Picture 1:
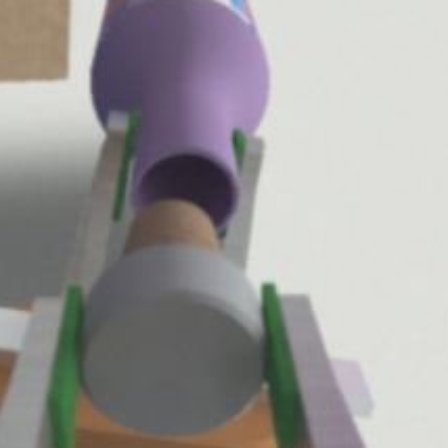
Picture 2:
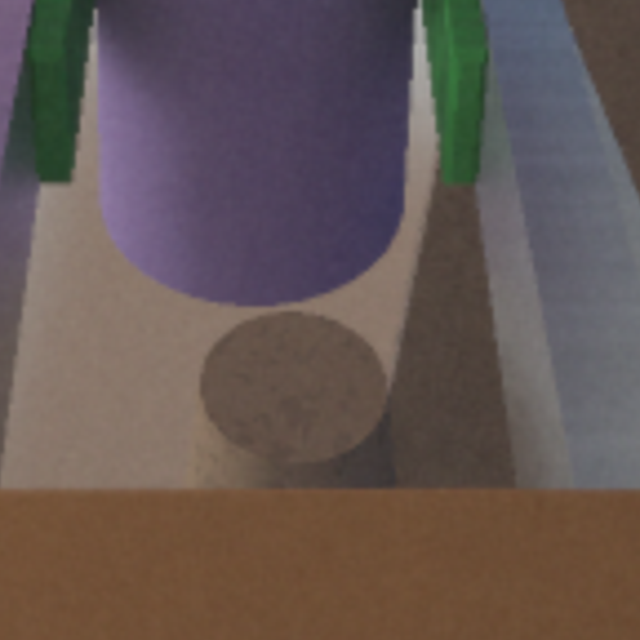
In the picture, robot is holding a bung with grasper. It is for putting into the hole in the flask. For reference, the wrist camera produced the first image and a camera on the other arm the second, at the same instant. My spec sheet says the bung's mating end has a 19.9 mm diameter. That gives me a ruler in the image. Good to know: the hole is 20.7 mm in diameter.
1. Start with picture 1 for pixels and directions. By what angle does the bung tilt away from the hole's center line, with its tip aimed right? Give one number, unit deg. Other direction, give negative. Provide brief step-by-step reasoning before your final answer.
Tip at (171, 237)
30 mm back along its center line: (173, 340)
If it were straight, that would be at (173, 340)
The difference has a component of 0.0 px right
At about 6.57 px/mm, that's 0.0 / 6.57 = 0.0 mm
Its back end leans asin(0.0 / 30) = 0° that way
Answer: 0
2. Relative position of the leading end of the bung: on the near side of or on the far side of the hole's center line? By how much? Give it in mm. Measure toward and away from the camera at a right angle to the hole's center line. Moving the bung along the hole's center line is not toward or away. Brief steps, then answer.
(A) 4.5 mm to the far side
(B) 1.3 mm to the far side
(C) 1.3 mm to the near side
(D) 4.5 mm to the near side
Picture 1: tip at (171, 237), hole at (185, 197)
Picture 2: tip at (293, 383), hole at (252, 195)
Let g be the gap along the axis, d the offset away from picture 1's camera, and s the offset to the right in picture 1
s ≈ -3.0 mm
In picture 1 it looks 7.4 mm out along the axis: 0.48 g + 0.88 d + 0.02 s = 7.4
In picture 2 it looks 15.1 mm out along the axis: 0.74 g + 0.65 d - 0.14 s = 15.1
Solving: g = 23.8 mm, d = -4.5 mm
Answer: D
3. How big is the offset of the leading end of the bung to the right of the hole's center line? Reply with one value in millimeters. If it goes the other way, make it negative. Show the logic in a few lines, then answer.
Tip at (171, 237), hole at (185, 197)
Gap along the axis ≈ 23.5 mm
Pushed straight in, it lands at (170, 179)
Its miss has a component of 14.2 px left
Scale that way ≈ 4.72 px/mm
Offset = 14.2 / 4.72 = 3.0 mm
Answer: -3.0
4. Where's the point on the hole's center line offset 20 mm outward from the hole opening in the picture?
(187, 246)
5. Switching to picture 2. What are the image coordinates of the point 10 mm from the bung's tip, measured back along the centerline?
(290, 468)
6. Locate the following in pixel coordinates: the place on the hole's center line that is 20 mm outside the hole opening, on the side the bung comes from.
(248, 385)
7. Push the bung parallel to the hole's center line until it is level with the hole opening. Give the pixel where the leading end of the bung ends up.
(301, 164)
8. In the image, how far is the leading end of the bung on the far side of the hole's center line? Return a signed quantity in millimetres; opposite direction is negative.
3.7
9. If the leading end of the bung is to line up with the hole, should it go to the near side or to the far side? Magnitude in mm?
3.7 mm to the near side
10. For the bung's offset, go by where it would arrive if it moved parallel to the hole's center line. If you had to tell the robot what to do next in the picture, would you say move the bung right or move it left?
I'd say move it left.
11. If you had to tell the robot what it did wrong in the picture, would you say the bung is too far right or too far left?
I'd say it's too far right.
